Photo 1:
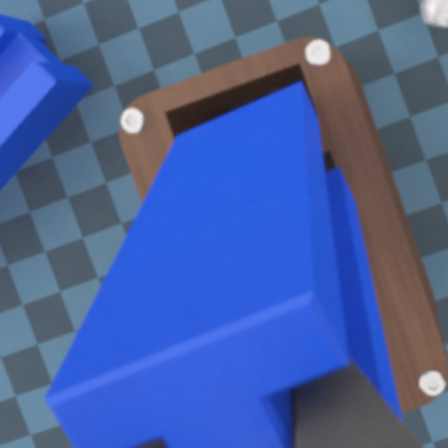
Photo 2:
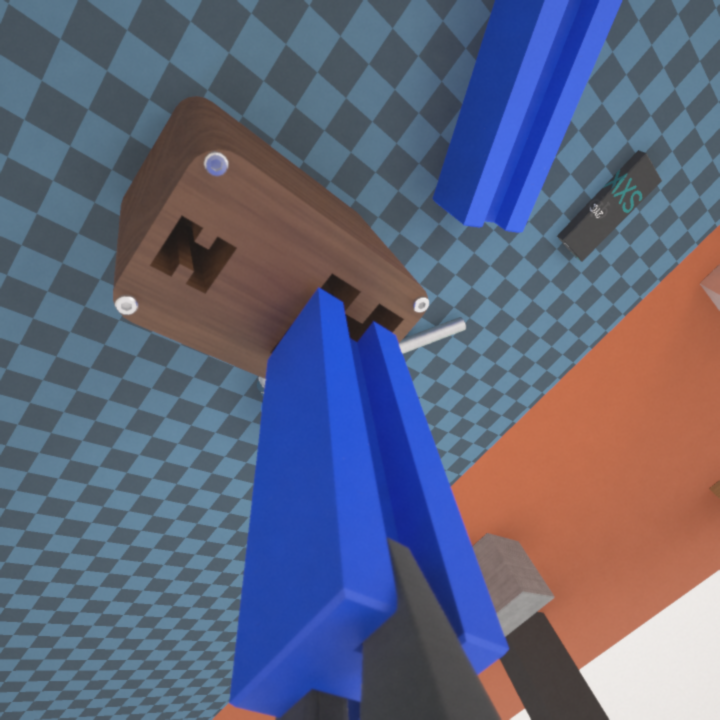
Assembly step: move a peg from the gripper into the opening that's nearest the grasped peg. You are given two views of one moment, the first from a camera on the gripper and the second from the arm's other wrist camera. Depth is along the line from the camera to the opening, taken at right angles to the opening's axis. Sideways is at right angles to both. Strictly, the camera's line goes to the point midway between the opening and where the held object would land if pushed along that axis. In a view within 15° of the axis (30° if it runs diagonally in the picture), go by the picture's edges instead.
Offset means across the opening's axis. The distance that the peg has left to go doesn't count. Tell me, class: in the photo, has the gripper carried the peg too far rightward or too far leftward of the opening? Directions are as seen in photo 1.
It has carried it too far rightward.

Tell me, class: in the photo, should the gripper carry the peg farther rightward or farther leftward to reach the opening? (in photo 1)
It should carry it farther leftward.

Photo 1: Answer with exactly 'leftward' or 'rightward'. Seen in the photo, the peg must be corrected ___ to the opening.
leftward

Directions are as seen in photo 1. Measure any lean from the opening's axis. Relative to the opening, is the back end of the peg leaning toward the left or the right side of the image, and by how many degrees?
Toward the right side, 6.9 degrees

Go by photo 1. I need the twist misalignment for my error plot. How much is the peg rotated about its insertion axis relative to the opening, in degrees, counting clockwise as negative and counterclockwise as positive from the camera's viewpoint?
3.8°

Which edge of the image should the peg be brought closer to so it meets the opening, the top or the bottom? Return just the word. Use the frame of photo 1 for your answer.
top

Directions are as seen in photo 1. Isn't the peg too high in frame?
No

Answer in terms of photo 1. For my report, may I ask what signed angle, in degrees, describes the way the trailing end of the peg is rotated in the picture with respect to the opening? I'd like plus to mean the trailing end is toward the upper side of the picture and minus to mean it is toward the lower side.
-13.3°

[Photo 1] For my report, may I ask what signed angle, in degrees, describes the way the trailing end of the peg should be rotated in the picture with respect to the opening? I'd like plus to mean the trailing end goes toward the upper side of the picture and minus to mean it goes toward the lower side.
+13.3°
